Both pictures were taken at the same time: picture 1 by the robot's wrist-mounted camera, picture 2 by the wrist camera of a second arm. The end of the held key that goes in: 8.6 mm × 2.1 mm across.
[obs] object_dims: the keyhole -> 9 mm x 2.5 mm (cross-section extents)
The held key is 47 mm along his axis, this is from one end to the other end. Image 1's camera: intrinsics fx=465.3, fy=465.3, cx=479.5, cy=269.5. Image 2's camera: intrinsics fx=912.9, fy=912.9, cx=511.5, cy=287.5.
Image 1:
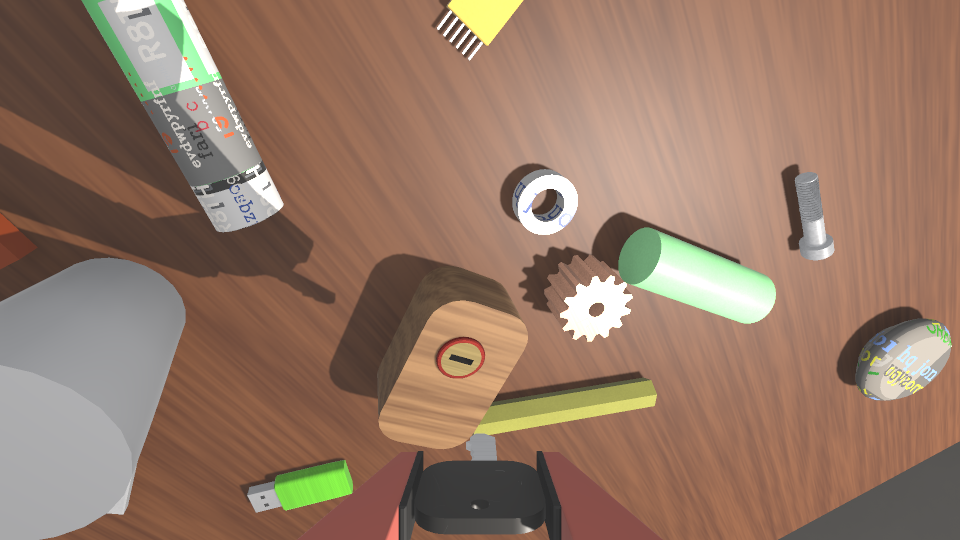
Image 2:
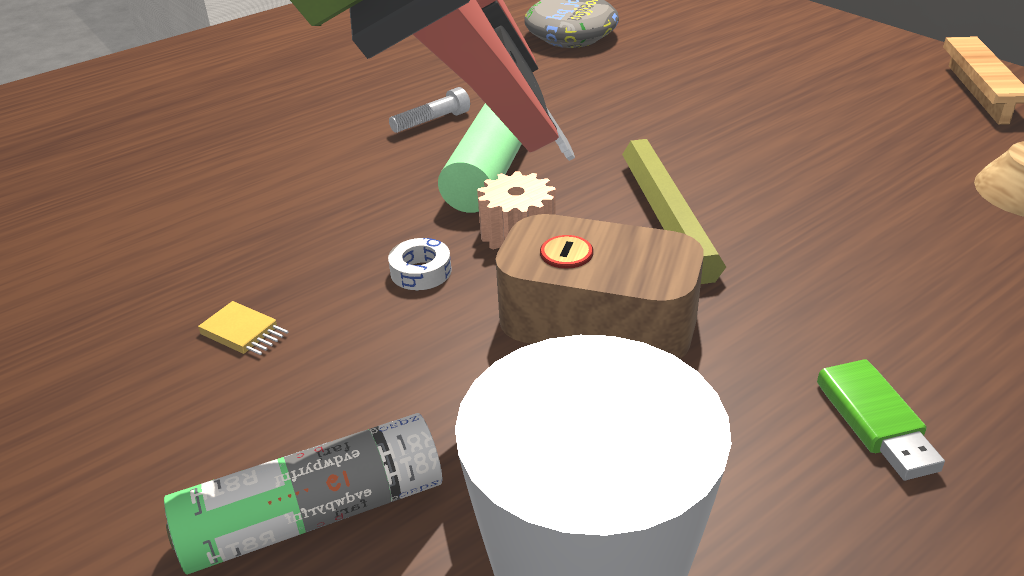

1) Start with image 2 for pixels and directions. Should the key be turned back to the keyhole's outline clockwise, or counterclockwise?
clockwise
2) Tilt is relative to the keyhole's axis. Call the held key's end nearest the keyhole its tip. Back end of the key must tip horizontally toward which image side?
Right
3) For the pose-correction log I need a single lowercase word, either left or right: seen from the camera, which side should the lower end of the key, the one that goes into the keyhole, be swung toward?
left
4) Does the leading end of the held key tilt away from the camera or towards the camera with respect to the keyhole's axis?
Away
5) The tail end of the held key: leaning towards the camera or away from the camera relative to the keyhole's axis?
Towards
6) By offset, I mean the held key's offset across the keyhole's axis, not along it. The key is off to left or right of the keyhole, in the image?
Right
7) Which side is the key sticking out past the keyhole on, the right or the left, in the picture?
right
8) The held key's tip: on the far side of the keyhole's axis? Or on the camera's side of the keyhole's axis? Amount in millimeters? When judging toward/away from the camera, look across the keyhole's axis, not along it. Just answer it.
Camera's side, 0.4 mm
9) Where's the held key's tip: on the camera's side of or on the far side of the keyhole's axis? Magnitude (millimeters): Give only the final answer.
Camera's side, 0.4 mm
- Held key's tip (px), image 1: (480, 437)
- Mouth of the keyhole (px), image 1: (461, 359)
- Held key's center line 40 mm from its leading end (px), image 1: (480, 506)
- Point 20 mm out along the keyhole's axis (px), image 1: (472, 398)
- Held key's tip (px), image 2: (571, 156)
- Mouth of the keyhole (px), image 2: (566, 249)
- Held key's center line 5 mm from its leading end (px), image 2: (564, 146)
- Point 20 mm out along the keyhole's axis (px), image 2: (566, 197)
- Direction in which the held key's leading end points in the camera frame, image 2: [0.45, 0.52, 0.72]
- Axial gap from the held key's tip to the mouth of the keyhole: 34.8 mm
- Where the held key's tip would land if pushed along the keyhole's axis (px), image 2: (571, 249)
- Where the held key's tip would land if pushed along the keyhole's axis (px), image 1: (459, 363)
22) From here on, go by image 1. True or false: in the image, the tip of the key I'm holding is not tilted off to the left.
True
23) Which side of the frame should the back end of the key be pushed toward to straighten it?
Right
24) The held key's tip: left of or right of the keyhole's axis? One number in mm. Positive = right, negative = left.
-1.0
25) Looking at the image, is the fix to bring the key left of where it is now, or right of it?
The fix is to bring it right.
